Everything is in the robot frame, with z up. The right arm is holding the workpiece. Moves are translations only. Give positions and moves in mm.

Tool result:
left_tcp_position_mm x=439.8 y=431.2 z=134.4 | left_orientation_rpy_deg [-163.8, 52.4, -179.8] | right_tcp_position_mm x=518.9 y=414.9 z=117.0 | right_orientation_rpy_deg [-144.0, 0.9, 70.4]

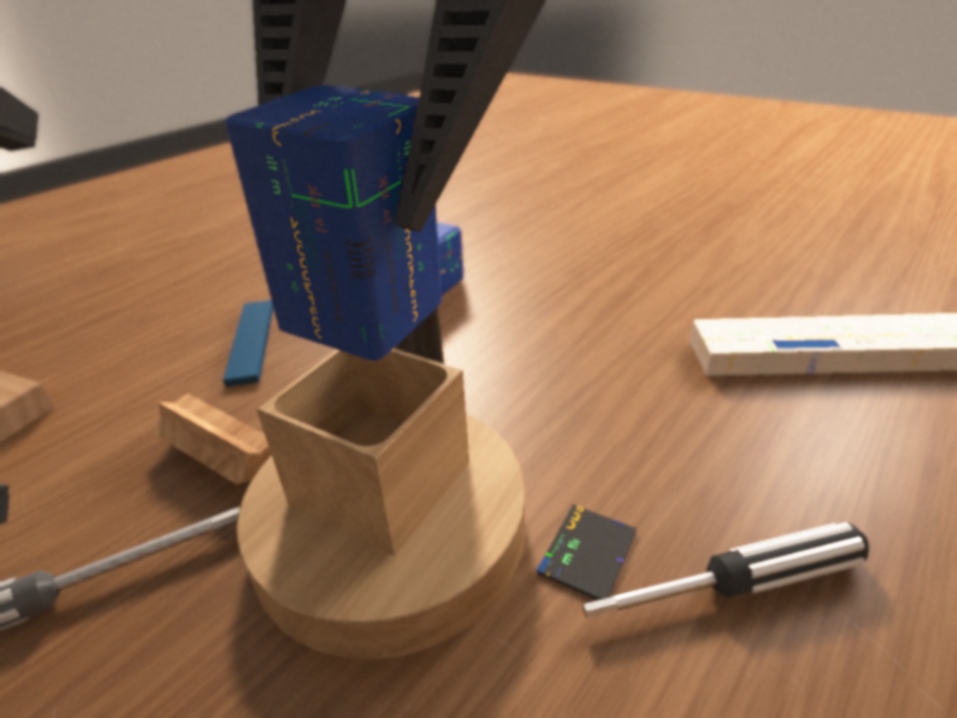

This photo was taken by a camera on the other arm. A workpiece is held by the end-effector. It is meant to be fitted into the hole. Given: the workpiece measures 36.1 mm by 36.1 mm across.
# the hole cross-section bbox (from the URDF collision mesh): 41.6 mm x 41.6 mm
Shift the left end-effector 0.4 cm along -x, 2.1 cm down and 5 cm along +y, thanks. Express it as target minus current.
x=-4.0 y=50.0 z=-21.0
